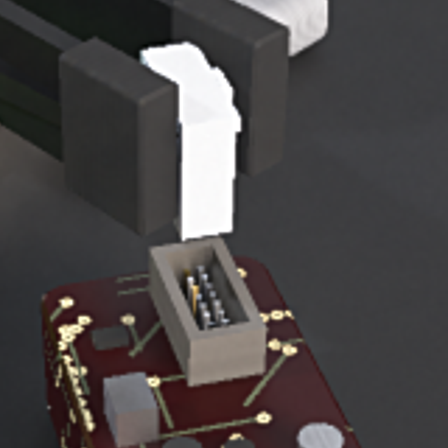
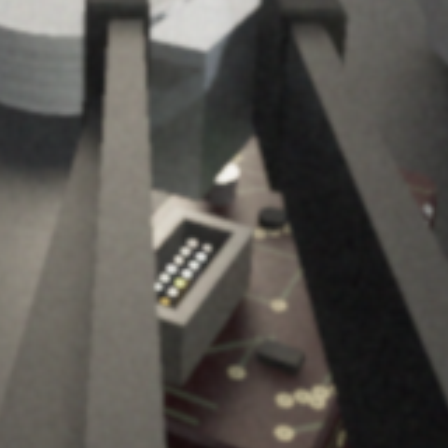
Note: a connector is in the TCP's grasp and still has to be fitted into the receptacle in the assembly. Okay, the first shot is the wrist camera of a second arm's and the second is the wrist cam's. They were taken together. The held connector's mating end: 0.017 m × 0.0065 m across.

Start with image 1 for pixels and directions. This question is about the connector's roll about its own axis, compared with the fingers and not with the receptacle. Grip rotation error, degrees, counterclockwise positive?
-27°

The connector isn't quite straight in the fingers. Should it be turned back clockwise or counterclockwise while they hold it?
It should be turned back counterclockwise, 27 degrees.

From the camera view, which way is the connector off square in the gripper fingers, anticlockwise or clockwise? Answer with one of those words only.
clockwise

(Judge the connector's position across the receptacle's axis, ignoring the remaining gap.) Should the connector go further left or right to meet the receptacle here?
right

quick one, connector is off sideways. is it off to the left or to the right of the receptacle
to the left
